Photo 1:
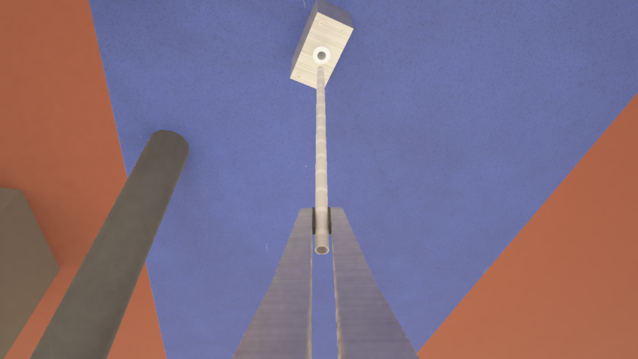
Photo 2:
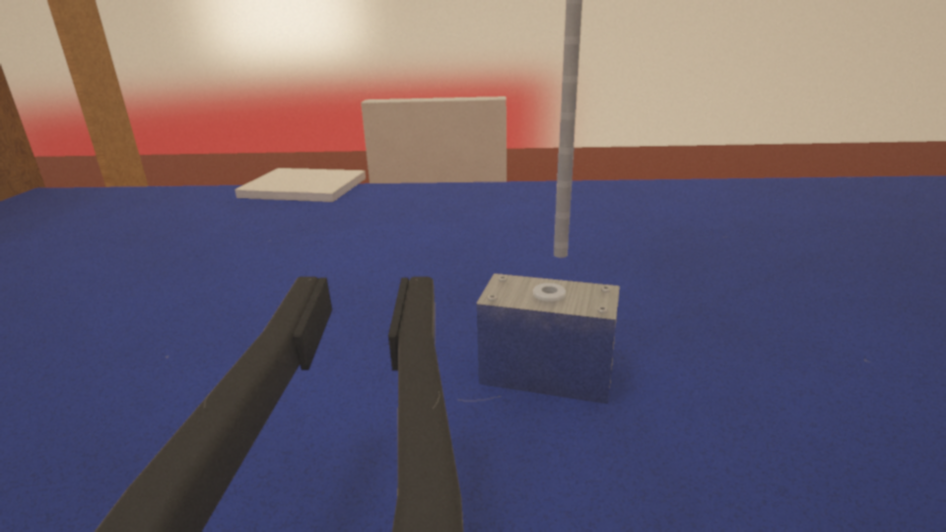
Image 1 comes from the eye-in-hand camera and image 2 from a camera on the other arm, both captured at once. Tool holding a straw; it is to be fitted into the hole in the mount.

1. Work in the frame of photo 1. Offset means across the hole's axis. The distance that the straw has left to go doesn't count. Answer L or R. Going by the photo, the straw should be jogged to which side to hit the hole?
R

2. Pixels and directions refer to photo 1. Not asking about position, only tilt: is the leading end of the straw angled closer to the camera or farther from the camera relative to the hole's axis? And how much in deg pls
Closer, 1 deg

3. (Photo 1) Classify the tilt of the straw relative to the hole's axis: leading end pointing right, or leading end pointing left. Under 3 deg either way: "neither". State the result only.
neither

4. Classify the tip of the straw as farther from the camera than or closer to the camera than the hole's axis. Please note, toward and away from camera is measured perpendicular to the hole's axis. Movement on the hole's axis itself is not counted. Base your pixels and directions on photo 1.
Farther

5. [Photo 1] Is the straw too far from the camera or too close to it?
Too far from the camera, by 4 mm.
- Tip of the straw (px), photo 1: [320, 69]
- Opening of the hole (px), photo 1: [321, 55]
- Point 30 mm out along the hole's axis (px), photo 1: [322, 72]
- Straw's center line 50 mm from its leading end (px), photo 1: [320, 102]
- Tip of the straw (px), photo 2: [560, 254]
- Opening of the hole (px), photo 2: [549, 289]
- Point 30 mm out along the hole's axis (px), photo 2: [551, 224]
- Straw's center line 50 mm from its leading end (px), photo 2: [567, 134]
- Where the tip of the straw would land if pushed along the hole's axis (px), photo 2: [559, 290]
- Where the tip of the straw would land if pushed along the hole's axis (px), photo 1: [320, 60]
